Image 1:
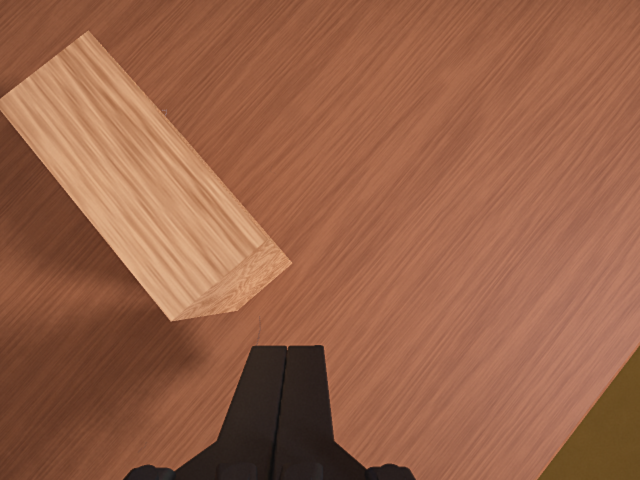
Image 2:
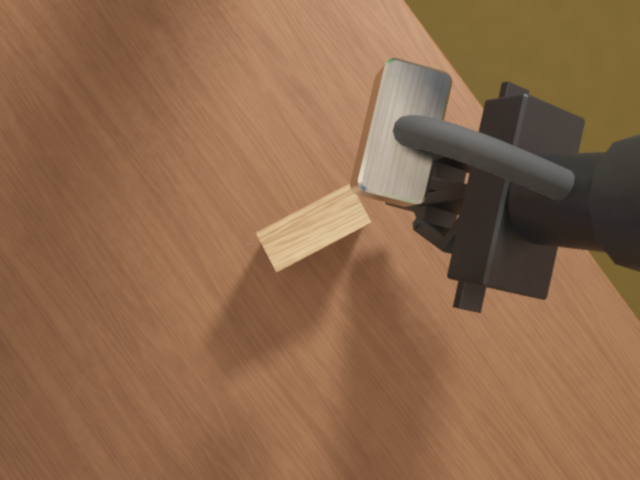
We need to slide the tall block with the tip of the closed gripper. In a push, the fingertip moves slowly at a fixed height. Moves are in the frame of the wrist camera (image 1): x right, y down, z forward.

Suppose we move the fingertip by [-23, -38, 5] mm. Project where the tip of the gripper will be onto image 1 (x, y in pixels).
[205, 237]

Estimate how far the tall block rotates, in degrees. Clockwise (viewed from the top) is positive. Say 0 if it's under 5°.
0
